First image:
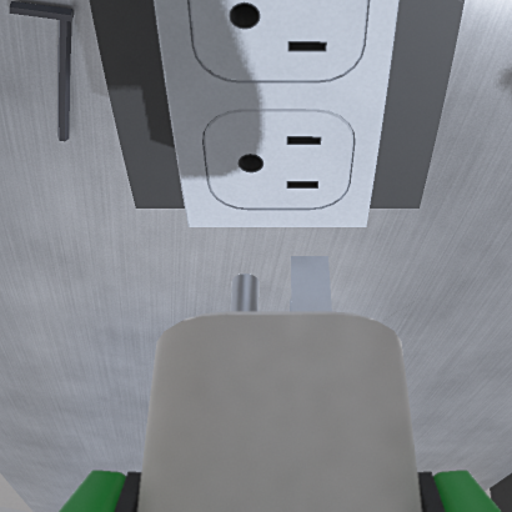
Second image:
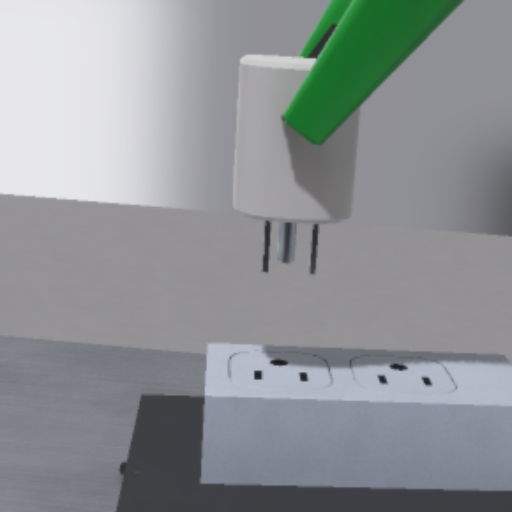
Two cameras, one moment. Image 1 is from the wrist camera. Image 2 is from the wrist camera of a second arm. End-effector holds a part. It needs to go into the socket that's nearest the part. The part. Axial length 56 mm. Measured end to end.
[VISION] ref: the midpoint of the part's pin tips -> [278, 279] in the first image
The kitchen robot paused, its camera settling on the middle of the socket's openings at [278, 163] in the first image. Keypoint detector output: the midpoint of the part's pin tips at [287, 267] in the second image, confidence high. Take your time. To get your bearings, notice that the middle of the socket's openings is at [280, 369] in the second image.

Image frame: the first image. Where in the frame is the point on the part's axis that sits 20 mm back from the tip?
[279, 381]
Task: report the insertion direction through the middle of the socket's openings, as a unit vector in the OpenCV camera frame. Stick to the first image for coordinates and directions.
[0.00, -0.74, 0.68]
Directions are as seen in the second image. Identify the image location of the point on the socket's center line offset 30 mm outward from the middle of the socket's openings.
[286, 267]
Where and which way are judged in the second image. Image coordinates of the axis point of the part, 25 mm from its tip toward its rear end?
[292, 177]
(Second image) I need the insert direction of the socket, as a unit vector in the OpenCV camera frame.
[-0.07, 0.97, 0.24]
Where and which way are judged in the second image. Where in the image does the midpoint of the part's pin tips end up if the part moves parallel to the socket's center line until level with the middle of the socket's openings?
[280, 369]
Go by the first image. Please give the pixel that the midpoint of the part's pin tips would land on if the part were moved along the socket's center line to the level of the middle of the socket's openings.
[278, 163]
